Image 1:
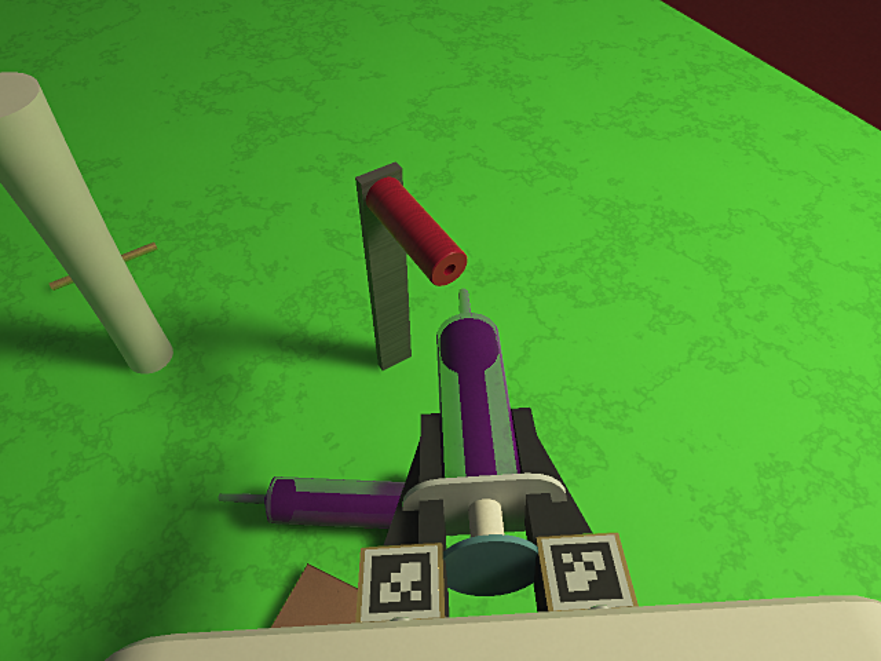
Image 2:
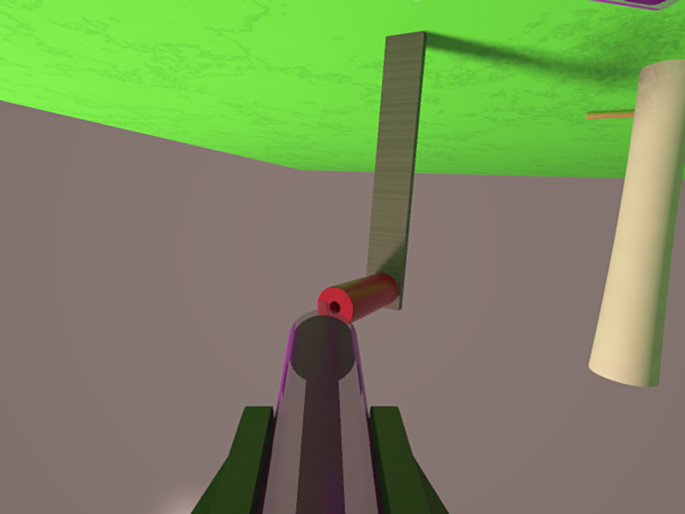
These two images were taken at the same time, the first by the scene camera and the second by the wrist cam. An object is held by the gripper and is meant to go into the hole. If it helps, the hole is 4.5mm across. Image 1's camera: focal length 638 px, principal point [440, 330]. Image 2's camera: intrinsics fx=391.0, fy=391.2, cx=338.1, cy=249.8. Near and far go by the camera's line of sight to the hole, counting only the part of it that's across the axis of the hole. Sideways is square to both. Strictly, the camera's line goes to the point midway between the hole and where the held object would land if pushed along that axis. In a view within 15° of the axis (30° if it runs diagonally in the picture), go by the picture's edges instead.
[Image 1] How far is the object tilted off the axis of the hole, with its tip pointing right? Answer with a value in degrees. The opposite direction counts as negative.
20

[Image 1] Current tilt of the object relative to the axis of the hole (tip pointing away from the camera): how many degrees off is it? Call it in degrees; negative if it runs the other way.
26

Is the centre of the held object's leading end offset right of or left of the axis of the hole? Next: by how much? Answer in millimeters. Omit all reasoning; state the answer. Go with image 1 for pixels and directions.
left, 1.5 mm

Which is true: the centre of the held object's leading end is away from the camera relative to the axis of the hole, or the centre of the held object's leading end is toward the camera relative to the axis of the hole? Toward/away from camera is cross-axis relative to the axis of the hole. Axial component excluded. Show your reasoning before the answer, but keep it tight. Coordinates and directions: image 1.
Image 1: tip at [463, 292], hole at [449, 269]
Image 2: tip at [323, 304], hole at [334, 307]
Let g be the gap along the axis, d the offset away from image 1's camera, and s the offset to the right in image 1
s ≈ -1.5 mm
In image 1 it looks 8.4 mm out along the axis: 0.83 g + 0.57 d = 8.4
In image 2 it looks -2.2 mm across the axis (down is positive): -1.0 d - 0.02 s = -2.2
Solving: g = 8.6 mm, d = 2.2 mm
=> away

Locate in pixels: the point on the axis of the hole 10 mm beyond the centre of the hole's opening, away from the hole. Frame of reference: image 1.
[466, 289]

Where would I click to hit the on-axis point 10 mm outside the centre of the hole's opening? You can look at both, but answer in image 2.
[319, 313]

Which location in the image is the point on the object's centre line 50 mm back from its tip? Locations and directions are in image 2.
[321, 413]

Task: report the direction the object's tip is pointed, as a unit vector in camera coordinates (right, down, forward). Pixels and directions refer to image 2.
[-0.03, -0.31, 0.95]

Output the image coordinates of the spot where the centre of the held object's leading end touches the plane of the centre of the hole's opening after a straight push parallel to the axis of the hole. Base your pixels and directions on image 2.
[336, 300]

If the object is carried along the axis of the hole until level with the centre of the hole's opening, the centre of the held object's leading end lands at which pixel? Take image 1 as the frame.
[448, 275]
